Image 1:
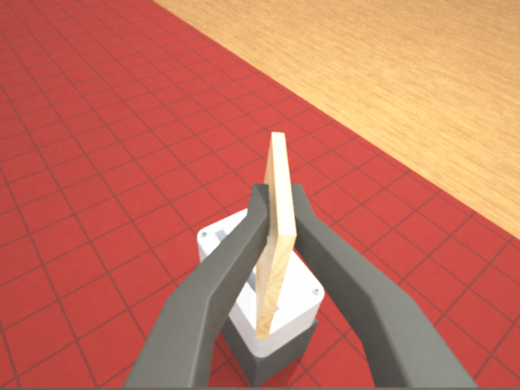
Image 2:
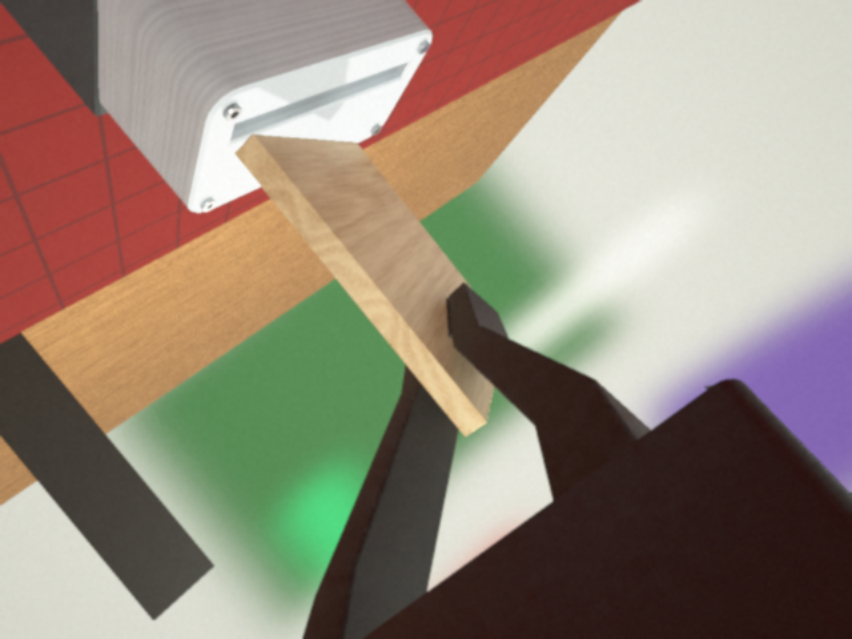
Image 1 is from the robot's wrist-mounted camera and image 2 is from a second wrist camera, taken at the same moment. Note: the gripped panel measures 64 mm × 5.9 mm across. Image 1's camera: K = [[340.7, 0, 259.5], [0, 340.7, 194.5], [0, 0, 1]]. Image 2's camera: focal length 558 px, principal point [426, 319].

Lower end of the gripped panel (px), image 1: [260, 282]
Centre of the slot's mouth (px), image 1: [244, 267]
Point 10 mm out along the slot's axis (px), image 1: [244, 258]
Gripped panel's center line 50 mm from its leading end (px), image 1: [273, 218]
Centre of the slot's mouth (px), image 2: [331, 98]
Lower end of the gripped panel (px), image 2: [307, 145]
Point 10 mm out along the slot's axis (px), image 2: [354, 125]
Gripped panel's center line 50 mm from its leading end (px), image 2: [430, 299]
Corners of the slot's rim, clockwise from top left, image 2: [236, 124], [411, 61], [401, 78], [230, 143]
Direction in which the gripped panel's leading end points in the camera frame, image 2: [-0.62, -0.78, -0.10]
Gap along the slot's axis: 10.1 mm
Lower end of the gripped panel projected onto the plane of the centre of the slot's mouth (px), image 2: [281, 115]
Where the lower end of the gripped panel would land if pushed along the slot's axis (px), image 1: [259, 290]

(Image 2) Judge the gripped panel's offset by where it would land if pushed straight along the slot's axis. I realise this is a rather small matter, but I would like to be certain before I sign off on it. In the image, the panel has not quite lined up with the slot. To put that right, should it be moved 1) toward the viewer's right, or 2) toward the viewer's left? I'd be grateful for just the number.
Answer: 1

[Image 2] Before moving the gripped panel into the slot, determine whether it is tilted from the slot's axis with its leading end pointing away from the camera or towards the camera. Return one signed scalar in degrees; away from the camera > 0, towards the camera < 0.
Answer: -6

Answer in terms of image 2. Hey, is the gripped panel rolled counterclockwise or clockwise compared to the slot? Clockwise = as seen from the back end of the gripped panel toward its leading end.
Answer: Clockwise

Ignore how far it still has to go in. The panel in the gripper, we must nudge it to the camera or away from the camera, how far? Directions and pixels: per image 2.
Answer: Away from the camera, 12.1 mm.

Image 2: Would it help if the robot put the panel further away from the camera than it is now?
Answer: Yes

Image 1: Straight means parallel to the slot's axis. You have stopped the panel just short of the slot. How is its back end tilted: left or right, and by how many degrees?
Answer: Right, 3°
